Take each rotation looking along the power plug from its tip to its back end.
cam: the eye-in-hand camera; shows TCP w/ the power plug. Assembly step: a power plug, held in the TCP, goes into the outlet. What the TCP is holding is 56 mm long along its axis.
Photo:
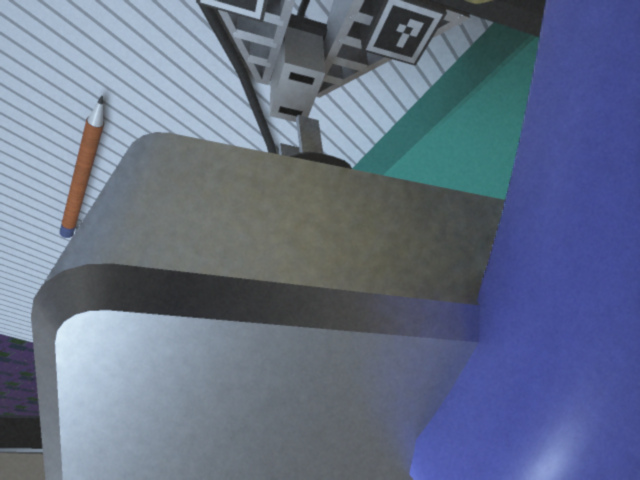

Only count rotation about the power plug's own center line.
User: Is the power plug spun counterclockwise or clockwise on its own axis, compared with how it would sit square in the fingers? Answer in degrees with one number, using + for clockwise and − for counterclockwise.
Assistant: -26.2
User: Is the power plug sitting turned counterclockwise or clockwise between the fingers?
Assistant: Counterclockwise
